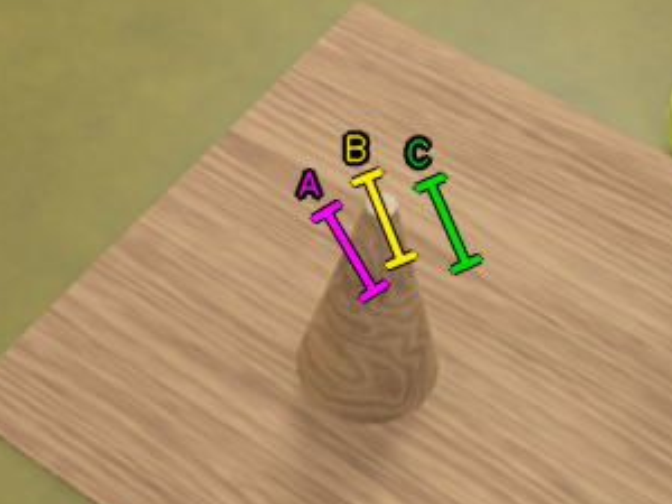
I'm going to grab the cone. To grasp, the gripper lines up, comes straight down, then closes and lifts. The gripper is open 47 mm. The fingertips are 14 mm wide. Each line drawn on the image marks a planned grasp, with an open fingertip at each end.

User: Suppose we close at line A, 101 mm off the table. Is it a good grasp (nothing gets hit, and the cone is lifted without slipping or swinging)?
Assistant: No.
